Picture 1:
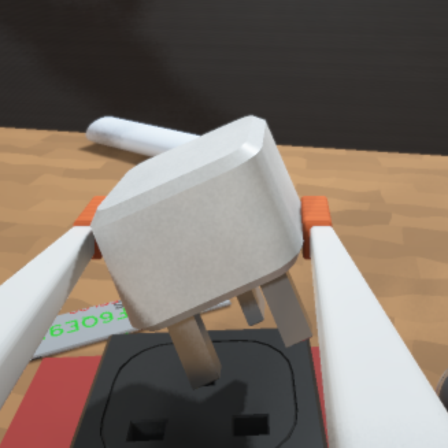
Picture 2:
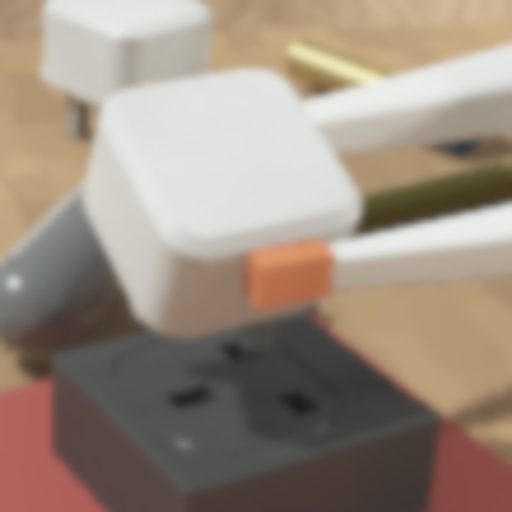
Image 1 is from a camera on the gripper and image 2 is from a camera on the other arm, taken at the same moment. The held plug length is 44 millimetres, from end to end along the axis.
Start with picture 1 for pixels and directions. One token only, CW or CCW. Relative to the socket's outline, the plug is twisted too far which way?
CW

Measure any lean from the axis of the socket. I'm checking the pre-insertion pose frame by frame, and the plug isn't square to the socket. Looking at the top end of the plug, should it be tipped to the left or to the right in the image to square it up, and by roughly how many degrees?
To the right, about 23°

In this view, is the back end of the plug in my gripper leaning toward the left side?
Yes

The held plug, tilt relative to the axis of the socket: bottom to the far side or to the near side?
Near side

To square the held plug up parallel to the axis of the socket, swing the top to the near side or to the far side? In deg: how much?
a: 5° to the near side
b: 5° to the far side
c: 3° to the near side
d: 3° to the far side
a

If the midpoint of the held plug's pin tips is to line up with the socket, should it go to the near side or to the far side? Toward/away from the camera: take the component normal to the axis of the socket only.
Near side

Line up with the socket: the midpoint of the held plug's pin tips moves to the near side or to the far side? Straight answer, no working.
Near side
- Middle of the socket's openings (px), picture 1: x=202, y=394
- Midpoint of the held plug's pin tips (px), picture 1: x=256, y=333
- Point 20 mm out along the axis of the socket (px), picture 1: x=202, y=307
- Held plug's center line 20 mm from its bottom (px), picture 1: x=222, y=253
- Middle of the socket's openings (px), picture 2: x=225, y=387
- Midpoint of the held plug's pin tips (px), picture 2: x=188, y=304
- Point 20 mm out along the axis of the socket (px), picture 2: x=231, y=296
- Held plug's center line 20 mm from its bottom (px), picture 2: x=207, y=238
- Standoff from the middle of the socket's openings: 13 mm
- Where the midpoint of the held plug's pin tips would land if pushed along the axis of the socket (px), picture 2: x=186, y=360
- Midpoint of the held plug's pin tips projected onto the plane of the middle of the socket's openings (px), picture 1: x=256, y=386

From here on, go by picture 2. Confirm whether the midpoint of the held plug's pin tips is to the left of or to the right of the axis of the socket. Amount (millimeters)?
8 mm left

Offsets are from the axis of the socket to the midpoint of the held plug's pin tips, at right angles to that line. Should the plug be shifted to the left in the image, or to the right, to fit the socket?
It should be shifted to the right.
